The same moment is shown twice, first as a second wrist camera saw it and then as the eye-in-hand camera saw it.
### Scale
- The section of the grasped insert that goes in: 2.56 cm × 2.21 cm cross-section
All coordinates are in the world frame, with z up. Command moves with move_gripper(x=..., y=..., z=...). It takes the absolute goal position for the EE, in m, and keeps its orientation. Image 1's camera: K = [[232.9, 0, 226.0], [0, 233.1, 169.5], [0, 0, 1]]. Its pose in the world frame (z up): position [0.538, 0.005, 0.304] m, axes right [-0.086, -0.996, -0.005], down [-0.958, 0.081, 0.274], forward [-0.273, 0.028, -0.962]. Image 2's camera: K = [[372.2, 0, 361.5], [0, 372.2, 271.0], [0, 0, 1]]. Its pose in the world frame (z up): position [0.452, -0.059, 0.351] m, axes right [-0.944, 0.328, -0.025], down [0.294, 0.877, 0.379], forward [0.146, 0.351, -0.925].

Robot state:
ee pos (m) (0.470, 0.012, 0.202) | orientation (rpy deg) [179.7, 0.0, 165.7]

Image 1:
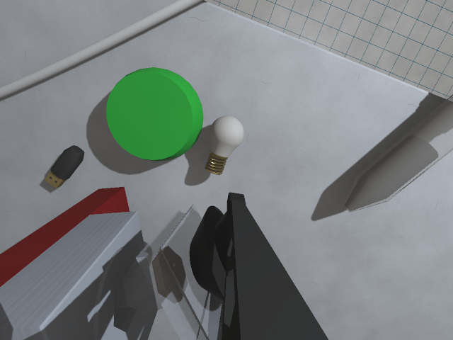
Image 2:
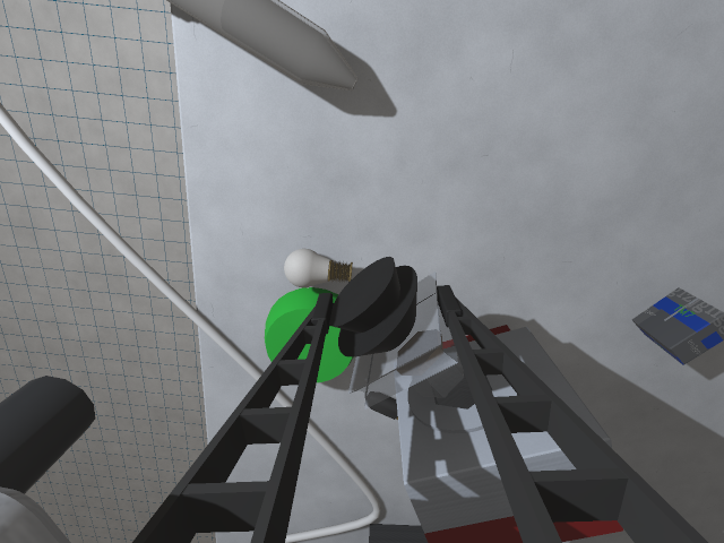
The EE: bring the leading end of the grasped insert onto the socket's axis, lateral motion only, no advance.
move_gripper(x=0.464, y=0.012, z=0.202)
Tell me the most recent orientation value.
[179.7, 0.0, 165.7]
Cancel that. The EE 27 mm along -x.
move_gripper(x=0.443, y=0.012, z=0.202)
